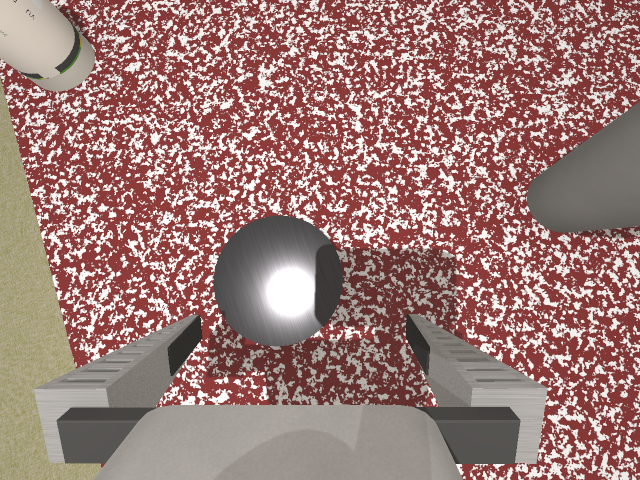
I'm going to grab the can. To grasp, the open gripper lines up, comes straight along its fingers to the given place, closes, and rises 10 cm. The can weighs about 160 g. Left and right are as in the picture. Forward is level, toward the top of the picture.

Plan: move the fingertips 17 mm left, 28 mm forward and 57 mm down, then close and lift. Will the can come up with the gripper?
Yes.

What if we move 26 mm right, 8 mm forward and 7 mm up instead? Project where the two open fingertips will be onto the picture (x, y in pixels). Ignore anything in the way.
(248, 312) and (461, 311)

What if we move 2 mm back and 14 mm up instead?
(189, 334) and (414, 333)
